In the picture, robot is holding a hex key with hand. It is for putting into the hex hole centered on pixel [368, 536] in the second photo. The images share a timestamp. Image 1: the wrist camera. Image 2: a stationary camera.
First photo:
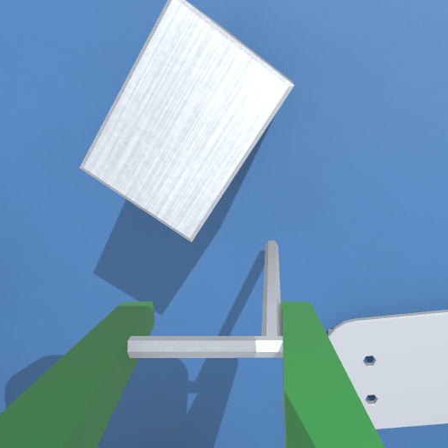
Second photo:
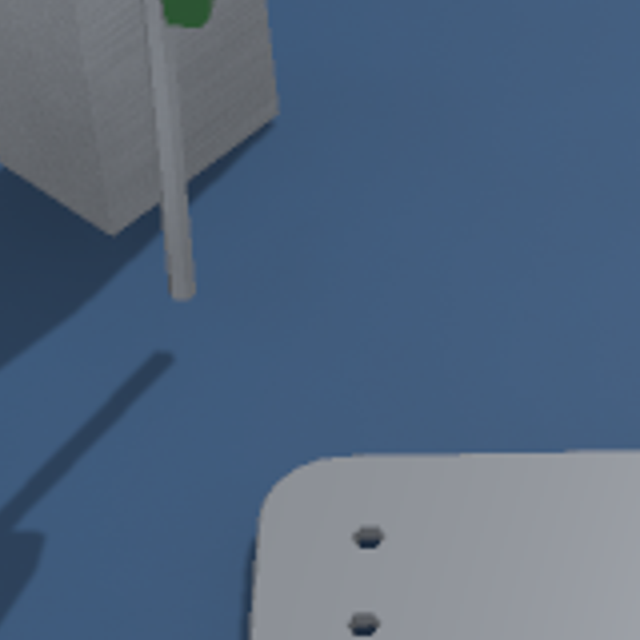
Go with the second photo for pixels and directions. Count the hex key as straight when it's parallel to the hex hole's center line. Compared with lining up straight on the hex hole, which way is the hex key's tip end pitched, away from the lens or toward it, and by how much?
Toward the lens, 1.9°
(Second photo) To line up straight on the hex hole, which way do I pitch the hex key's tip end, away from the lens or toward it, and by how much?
Away from the lens, 1.9°
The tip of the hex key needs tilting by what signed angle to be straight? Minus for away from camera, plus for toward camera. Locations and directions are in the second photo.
-1.9°
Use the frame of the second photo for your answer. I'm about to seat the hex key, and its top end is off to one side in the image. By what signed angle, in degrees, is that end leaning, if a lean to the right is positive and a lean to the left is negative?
2.2°
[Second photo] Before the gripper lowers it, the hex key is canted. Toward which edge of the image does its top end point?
Right
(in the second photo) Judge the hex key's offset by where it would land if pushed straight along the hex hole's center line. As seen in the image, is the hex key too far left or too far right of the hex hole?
Too far left
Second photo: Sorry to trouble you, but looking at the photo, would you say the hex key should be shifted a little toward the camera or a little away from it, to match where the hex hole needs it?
toward
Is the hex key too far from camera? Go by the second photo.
Yes
